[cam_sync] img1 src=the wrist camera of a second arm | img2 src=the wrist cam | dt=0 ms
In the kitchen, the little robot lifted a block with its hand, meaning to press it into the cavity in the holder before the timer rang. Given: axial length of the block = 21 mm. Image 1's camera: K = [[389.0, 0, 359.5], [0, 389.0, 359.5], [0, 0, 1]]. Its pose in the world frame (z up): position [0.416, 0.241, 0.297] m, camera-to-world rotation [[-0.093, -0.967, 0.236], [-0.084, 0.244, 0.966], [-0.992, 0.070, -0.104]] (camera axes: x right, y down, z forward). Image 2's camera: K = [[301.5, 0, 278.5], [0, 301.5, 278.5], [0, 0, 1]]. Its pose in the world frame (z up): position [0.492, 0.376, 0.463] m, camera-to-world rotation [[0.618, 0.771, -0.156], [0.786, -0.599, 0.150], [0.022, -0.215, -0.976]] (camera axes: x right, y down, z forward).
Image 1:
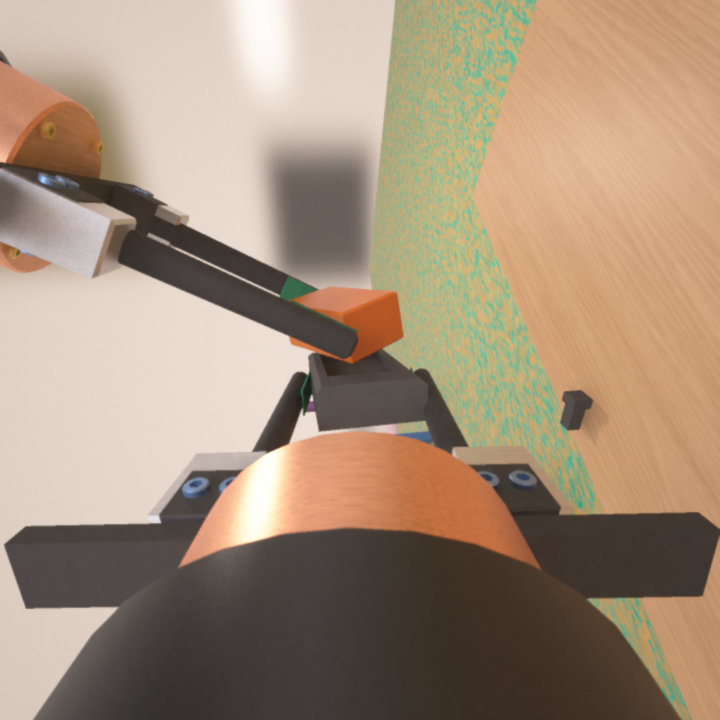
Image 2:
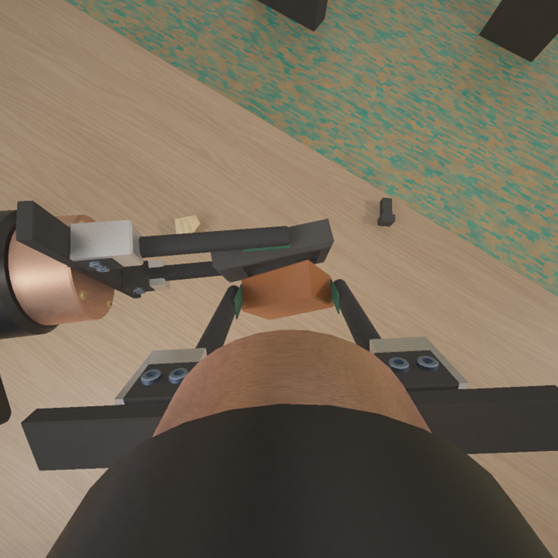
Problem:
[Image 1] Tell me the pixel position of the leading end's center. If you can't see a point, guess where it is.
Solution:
(344, 342)

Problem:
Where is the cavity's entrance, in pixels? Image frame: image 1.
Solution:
(355, 361)

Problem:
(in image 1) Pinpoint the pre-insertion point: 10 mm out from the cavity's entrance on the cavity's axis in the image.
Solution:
(354, 339)

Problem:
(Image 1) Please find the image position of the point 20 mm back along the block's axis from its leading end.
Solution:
(335, 299)

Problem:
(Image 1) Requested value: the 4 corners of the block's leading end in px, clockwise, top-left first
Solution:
(294, 345), (338, 326), (401, 339), (353, 363)

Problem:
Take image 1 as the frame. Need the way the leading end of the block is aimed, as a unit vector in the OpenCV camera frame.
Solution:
[0.18, 0.90, 0.39]

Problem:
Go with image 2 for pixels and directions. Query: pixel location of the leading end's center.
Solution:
(285, 276)

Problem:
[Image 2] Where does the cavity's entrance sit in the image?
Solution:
(282, 264)

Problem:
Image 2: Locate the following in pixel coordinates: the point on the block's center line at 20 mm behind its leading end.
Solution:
(287, 308)

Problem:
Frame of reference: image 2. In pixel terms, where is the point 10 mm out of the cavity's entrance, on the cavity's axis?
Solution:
(285, 280)

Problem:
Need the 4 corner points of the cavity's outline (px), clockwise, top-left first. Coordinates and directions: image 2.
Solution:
(242, 267), (321, 250), (316, 262), (248, 277)

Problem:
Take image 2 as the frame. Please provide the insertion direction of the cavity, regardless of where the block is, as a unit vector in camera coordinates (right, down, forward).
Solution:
[-0.21, -0.96, 0.20]

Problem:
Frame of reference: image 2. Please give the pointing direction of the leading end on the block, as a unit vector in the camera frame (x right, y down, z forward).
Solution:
[-0.04, -0.93, 0.37]

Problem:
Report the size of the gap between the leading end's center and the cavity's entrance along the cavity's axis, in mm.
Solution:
9 mm

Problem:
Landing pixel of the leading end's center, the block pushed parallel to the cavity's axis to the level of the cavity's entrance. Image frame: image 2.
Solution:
(282, 262)

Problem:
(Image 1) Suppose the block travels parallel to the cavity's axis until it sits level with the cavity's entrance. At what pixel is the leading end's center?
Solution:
(345, 361)

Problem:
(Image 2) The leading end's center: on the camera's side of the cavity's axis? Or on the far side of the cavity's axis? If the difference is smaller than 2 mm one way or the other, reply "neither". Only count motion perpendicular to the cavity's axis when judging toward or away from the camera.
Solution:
Camera's side

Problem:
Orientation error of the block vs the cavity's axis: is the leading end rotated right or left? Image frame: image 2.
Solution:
Right

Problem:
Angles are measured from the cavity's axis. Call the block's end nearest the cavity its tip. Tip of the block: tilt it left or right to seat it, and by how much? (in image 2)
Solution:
Left by 9°

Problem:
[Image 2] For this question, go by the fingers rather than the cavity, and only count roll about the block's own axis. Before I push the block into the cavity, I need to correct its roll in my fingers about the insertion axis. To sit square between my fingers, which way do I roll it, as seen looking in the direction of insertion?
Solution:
Clockwise

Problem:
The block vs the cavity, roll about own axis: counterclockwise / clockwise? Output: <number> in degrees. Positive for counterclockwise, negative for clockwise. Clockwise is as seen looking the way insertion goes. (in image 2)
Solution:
30

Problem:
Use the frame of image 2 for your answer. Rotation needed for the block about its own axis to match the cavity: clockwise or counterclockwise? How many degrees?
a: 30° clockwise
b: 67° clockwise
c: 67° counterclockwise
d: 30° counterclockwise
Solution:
a

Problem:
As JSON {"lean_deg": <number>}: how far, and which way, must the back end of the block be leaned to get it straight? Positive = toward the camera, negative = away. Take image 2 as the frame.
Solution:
{"lean_deg": -10}
